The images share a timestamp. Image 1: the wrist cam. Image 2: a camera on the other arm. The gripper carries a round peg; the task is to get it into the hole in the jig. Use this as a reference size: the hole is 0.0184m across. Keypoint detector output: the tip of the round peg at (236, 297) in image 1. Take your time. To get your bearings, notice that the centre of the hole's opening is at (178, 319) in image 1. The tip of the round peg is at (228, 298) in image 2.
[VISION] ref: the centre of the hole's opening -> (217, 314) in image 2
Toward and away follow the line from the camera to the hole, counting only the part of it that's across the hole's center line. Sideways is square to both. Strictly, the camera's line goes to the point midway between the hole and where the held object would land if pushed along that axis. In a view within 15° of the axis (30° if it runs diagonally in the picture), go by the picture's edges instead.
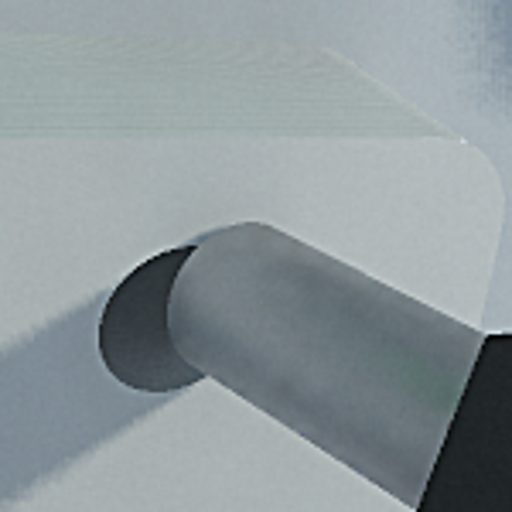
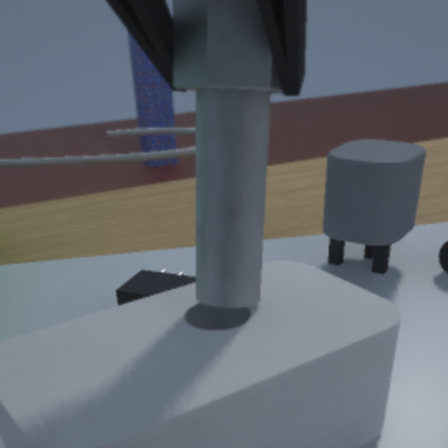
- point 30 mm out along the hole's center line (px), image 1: (293, 454)
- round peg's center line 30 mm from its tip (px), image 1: (400, 391)
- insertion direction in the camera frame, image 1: [-0.59, -0.31, 0.75]
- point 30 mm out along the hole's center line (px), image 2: (212, 200)
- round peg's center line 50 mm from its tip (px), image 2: (233, 89)
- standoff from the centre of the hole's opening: 1.8 mm
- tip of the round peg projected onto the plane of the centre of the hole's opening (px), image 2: (228, 304)
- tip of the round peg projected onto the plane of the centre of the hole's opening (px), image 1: (230, 290)
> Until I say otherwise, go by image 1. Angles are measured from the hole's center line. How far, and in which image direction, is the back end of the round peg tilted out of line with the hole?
10° to the right
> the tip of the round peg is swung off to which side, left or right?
left
